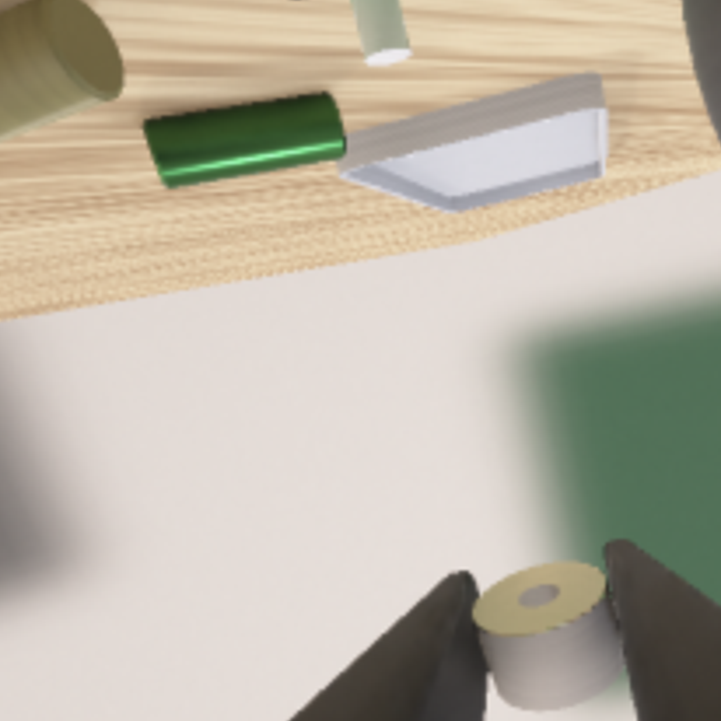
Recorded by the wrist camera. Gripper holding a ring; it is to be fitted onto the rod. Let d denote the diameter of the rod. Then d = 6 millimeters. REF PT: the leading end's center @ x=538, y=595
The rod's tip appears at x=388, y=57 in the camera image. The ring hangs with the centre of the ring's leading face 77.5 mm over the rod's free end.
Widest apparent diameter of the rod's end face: 47 px
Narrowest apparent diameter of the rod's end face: 14 px
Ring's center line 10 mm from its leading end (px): x=553, y=645
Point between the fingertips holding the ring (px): x=546, y=595
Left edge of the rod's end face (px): x=365, y=62
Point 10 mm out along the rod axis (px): x=409, y=144
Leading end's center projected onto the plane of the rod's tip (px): x=414, y=59
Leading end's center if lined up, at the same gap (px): x=521, y=607
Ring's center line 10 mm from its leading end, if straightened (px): x=550, y=649
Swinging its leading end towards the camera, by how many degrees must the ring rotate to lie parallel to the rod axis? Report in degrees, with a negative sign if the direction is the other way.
-7
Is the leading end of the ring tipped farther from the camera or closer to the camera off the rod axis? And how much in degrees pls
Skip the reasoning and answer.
7° closer
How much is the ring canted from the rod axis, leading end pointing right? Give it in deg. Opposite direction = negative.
-3
